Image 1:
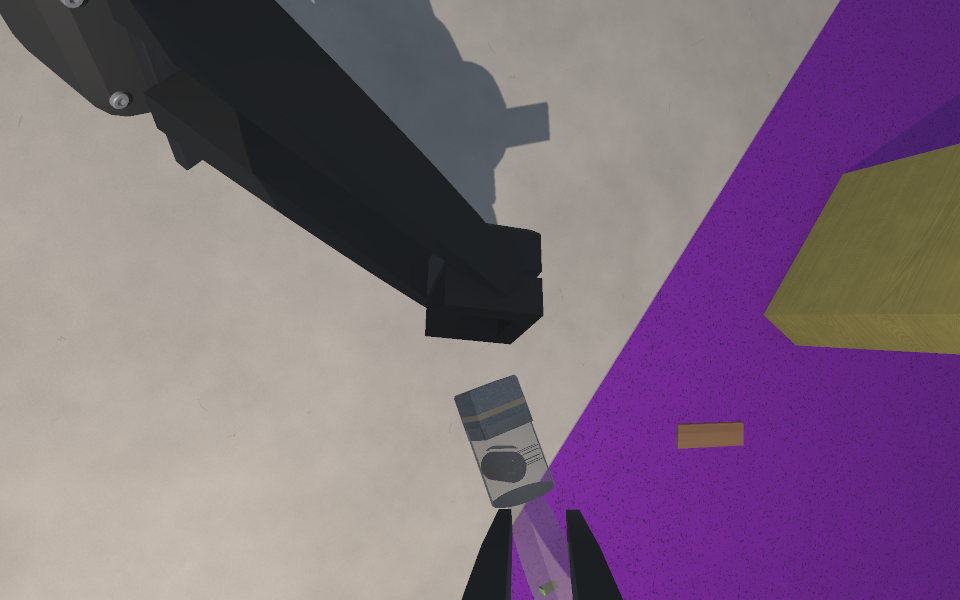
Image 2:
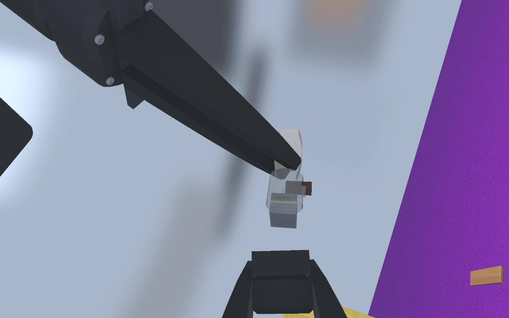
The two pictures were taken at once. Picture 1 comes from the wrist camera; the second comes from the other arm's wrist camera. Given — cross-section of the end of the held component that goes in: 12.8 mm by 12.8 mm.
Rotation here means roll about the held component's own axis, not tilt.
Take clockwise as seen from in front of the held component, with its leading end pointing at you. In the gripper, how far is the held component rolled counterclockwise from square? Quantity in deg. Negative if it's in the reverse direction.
26
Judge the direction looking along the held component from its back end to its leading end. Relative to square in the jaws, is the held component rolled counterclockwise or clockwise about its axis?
Clockwise
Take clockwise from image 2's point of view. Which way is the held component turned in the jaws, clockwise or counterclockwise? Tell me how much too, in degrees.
26 degrees counterclockwise
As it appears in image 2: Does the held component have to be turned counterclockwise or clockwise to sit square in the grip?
Clockwise
